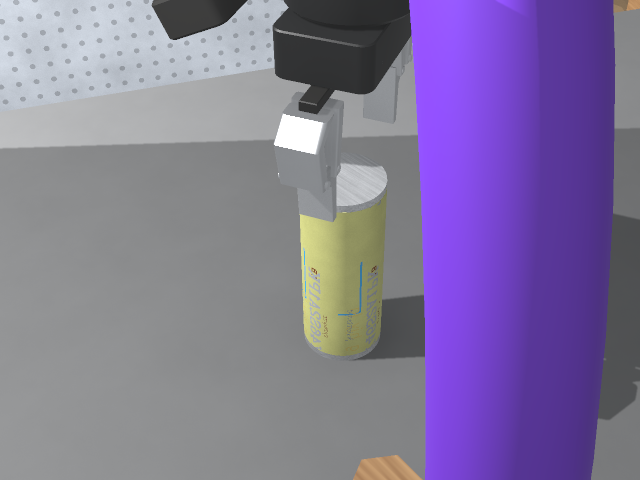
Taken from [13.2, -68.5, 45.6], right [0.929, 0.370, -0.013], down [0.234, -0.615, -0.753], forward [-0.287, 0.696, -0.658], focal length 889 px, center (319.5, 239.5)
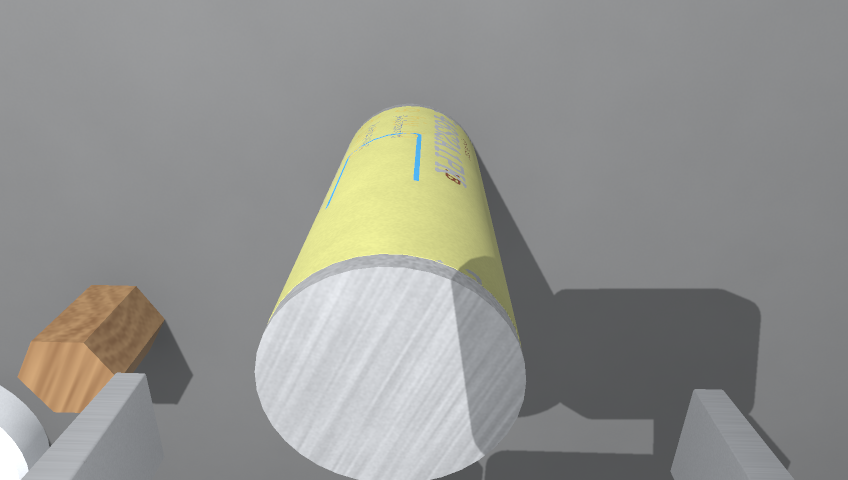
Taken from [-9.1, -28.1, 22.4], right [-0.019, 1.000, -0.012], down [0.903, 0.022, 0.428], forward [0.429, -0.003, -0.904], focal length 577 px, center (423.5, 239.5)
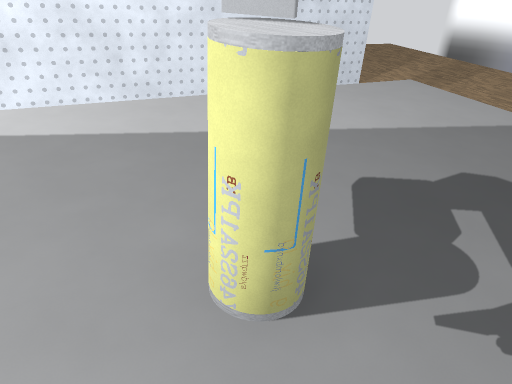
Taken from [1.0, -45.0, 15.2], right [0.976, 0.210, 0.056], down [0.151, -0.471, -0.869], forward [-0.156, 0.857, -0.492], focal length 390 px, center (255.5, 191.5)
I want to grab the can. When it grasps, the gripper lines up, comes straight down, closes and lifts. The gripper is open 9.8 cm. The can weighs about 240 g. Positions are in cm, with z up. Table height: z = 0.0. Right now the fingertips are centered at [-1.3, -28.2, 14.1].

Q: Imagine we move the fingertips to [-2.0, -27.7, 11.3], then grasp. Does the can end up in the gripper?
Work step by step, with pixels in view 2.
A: Open fingertips: [225, 307] and [658, 319]
Their height above the table: 11.3 cm
Way in: clear.
The fingers overlap it by 2.1 cm from their tips.
Width at the pads: 5.4 cm
Once gripped, the pads press on it head-on.
Weight: about 240 g
Center of mass: [404, 239], 0.4 cm horizontally from the middle of where it's gripped
The pads can hold that.
Answer: Yes

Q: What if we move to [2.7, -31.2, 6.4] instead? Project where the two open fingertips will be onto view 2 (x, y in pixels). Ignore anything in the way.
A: [185, 347] and [475, 355]

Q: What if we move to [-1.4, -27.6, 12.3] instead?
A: [216, 356] and [674, 369]

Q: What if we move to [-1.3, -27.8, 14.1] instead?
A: [175, 417] and [700, 432]
